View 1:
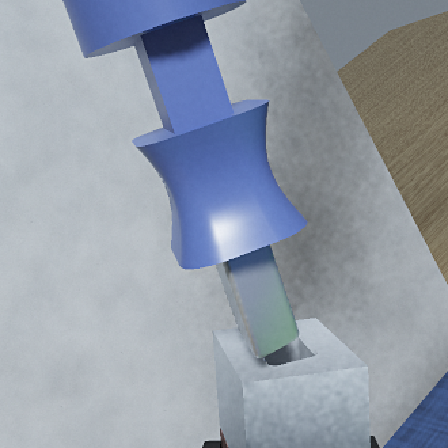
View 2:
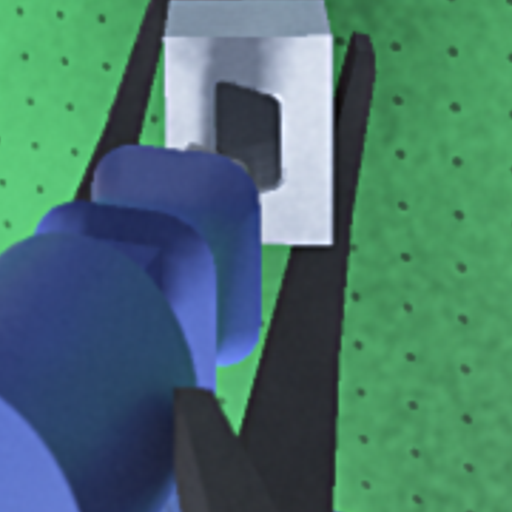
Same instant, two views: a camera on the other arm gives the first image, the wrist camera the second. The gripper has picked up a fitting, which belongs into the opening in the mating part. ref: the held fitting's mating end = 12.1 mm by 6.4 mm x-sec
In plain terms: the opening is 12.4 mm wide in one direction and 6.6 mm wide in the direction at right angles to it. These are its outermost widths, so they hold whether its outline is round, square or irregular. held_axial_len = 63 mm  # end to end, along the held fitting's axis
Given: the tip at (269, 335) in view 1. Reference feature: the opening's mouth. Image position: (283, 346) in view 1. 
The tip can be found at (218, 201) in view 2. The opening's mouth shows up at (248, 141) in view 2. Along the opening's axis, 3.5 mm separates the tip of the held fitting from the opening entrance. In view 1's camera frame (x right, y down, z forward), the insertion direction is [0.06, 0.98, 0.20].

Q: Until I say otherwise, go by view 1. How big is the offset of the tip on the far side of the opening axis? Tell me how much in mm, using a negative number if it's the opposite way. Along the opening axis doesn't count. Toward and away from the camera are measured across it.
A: -5.5
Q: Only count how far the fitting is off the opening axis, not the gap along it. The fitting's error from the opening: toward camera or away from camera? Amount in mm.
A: Toward camera, 5.5 mm.
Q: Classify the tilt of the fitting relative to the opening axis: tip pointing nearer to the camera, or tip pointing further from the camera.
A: Further
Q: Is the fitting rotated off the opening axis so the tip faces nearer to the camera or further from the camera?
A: Further
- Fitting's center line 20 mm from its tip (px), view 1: (219, 189)
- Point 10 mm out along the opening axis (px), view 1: (279, 275)
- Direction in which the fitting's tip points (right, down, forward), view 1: [0.31, 0.92, 0.24]
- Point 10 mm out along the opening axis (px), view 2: (248, 176)
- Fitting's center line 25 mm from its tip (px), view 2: (136, 304)
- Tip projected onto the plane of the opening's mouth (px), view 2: (218, 188)
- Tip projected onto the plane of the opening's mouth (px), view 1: (271, 361)
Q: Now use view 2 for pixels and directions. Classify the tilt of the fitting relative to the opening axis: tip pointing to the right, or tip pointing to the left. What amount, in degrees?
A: 15 degrees right
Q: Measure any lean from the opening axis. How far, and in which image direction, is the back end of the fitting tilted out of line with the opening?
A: 15° to the left
